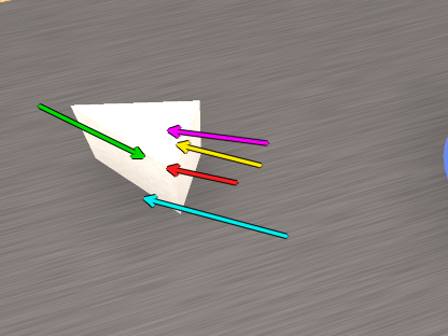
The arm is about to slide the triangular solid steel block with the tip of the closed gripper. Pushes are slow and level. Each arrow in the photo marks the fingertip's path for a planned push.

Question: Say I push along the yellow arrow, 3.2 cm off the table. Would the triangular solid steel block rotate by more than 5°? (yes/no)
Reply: no
